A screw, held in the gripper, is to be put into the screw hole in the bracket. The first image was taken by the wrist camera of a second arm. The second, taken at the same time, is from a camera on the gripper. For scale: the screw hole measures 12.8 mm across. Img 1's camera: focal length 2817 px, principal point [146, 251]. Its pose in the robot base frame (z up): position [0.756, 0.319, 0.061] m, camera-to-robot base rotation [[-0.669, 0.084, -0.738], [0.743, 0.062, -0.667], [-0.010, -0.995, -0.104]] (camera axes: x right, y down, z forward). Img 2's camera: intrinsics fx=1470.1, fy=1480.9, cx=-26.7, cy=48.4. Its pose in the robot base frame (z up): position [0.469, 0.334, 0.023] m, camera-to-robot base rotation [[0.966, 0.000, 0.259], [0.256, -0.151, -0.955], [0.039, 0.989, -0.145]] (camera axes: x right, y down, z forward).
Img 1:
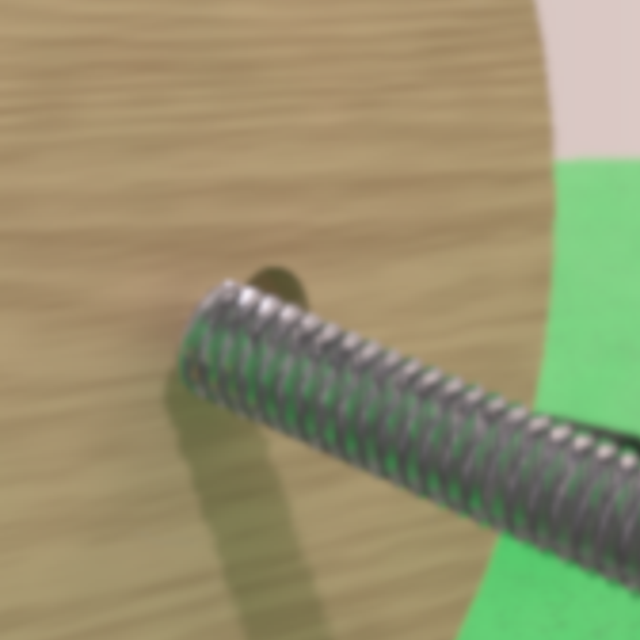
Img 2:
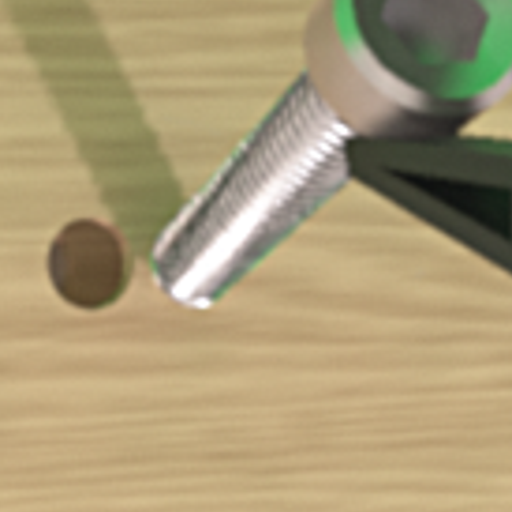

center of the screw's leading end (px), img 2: [189, 266]
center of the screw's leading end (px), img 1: [210, 335]
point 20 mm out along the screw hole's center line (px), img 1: [431, 345]
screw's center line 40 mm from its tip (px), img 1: [560, 491]
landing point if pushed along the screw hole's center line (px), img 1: [184, 333]
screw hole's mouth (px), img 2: [90, 263]

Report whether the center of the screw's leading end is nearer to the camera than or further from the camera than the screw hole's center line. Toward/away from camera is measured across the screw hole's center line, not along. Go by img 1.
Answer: nearer

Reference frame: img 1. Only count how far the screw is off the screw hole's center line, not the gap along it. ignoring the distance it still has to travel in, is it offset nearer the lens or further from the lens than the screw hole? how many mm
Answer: nearer the lens, 13 mm
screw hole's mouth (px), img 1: [271, 328]
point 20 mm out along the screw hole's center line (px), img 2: [143, 261]

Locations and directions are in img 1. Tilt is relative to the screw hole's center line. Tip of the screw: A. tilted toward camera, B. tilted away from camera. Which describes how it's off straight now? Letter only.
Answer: A

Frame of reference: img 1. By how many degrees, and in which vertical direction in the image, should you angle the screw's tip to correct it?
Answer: 15.2° down

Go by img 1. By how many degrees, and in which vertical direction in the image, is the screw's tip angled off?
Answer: 15.2° up
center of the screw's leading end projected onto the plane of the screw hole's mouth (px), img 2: [180, 266]

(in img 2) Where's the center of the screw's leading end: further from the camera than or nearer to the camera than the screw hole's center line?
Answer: further

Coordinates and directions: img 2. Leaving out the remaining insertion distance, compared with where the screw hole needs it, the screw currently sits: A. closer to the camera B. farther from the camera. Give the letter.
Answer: B

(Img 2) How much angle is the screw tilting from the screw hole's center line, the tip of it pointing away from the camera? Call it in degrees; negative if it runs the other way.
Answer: 5.1
